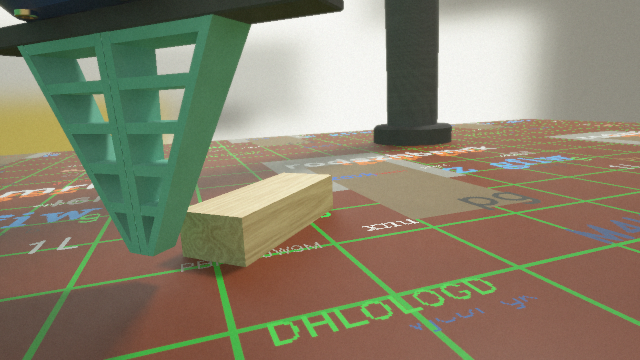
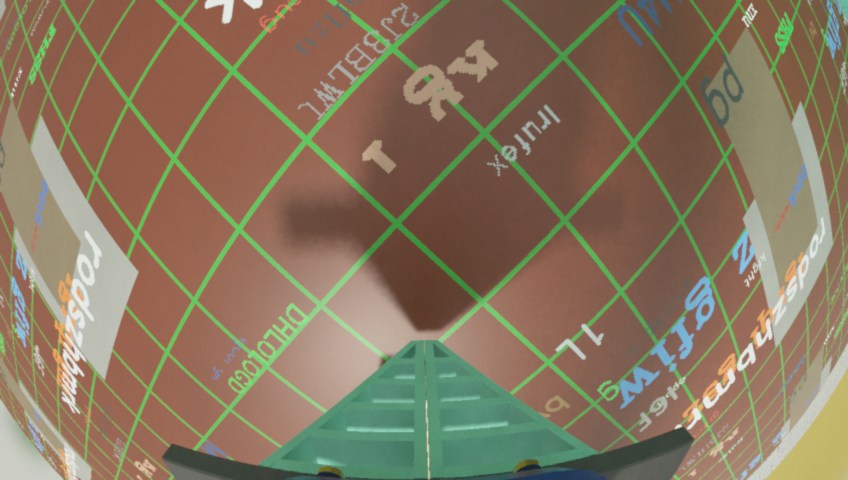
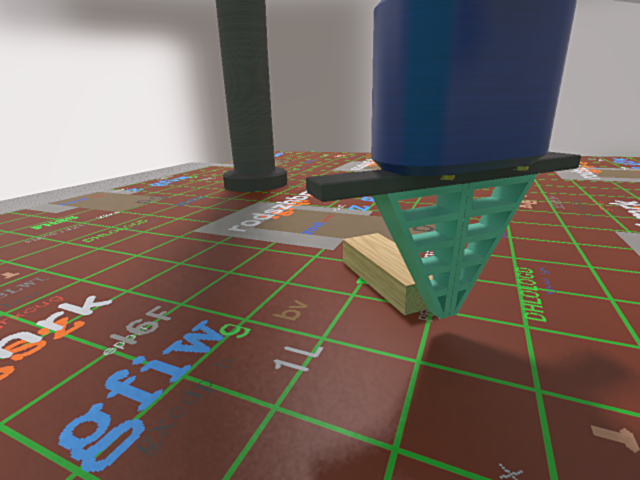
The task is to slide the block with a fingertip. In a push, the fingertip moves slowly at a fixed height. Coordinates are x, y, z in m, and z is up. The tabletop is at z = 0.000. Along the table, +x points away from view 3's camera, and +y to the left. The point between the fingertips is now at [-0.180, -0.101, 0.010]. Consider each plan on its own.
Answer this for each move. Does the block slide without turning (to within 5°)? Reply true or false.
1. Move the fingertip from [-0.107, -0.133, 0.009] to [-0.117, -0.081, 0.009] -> false
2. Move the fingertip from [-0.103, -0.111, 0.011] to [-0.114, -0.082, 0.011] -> false
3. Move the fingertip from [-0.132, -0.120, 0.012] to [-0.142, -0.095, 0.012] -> false
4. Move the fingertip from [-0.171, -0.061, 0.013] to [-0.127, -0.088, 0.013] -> false
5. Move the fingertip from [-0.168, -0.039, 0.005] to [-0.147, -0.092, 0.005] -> false
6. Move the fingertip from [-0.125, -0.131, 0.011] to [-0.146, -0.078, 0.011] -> false
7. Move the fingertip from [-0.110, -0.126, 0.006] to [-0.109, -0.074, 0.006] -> false
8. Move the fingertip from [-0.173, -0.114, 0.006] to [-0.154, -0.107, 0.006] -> true
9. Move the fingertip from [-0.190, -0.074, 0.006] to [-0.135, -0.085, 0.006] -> false
